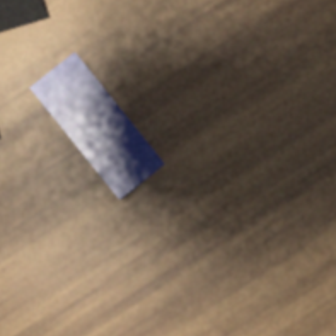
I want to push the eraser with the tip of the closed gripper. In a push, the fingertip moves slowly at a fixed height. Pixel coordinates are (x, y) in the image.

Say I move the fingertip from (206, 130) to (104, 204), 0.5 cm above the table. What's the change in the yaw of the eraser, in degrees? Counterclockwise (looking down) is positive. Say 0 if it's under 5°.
-53
